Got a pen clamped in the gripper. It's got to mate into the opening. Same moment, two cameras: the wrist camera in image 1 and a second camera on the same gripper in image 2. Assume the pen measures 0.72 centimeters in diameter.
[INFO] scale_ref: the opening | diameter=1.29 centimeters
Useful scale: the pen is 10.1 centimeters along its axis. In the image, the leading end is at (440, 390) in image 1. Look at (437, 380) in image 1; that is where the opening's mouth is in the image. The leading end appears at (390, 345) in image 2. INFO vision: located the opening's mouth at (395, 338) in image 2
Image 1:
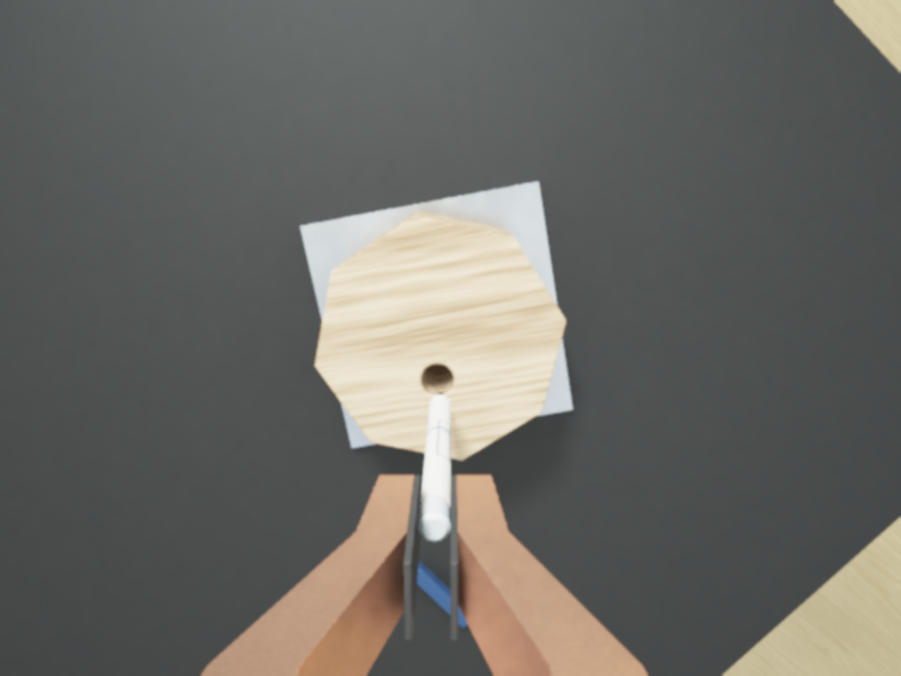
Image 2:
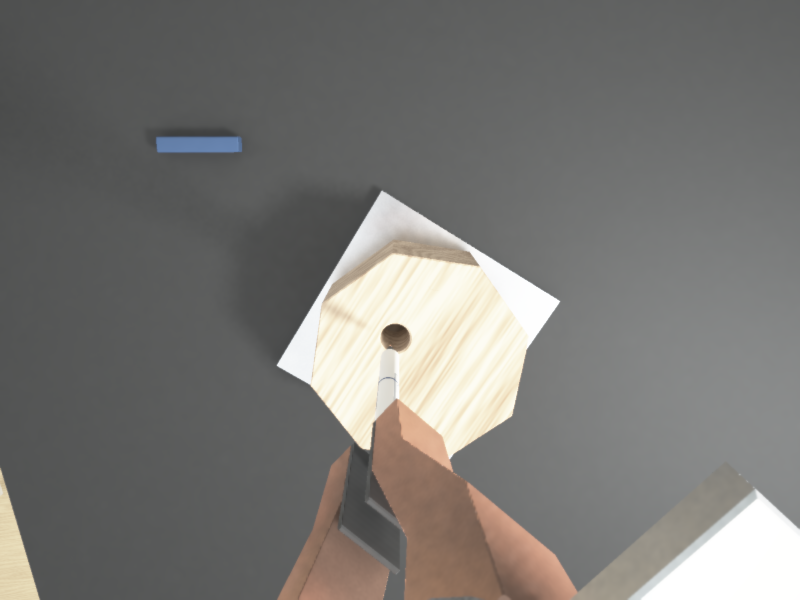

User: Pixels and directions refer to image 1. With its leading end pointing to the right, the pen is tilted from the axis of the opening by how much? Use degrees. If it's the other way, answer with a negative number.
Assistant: 0

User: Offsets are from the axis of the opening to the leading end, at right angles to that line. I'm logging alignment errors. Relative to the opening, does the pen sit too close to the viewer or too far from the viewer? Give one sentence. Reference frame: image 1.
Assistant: It sits too far from the viewer.

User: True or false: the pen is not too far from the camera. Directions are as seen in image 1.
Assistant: False
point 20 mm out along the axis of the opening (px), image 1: (436, 396)
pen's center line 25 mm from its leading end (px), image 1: (439, 413)
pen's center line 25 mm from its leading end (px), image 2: (389, 366)
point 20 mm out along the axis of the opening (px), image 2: (394, 353)
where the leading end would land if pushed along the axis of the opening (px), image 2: (390, 338)
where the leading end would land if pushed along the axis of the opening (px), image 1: (441, 383)

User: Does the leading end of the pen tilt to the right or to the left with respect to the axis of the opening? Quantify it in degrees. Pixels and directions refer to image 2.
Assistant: 0°
